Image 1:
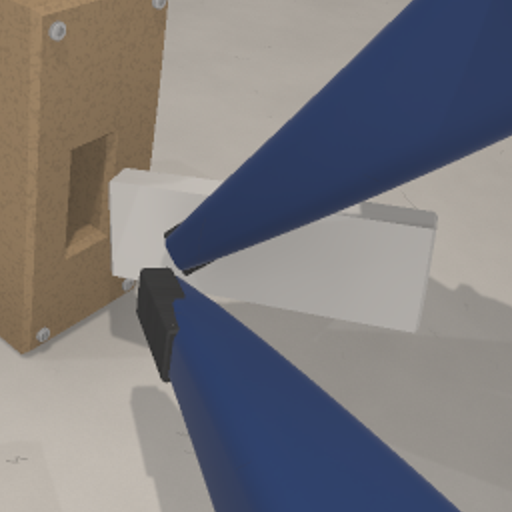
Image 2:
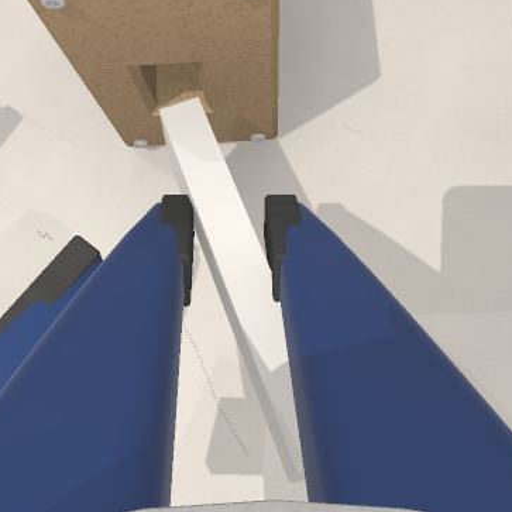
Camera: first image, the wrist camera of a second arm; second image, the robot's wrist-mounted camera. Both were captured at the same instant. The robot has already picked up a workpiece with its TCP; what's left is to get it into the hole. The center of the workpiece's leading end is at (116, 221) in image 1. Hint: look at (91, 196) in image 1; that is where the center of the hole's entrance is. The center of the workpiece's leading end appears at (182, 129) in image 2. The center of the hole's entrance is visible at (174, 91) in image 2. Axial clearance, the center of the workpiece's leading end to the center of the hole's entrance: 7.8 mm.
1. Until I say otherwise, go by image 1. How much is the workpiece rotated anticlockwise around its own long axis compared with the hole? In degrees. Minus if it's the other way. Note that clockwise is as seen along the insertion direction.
-5
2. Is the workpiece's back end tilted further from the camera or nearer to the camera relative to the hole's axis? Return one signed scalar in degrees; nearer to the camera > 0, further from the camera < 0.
-8
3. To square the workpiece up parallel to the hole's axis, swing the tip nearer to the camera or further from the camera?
Further
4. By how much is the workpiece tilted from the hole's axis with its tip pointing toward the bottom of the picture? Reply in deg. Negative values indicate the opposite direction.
20
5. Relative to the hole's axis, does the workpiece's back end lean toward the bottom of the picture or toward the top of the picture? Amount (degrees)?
Up, 20 degrees
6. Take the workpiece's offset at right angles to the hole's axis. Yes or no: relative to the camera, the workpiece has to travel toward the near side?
Yes
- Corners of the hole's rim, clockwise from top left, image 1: (76, 154), (112, 138), (103, 233), (69, 251)
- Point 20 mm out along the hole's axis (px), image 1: (152, 233)
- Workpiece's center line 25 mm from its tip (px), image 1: (215, 238)
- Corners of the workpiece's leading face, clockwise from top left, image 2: (161, 107), (193, 97), (199, 148), (171, 157)
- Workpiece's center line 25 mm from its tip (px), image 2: (220, 225)
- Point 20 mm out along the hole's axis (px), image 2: (175, 177)
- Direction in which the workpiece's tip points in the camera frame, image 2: [-0.34, -0.81, 0.48]
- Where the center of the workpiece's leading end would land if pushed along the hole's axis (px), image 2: (181, 96)
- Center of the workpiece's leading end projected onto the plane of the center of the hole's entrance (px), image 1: (93, 207)
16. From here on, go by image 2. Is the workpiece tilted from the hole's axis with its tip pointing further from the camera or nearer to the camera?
Further
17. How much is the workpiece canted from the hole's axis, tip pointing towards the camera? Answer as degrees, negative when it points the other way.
-13
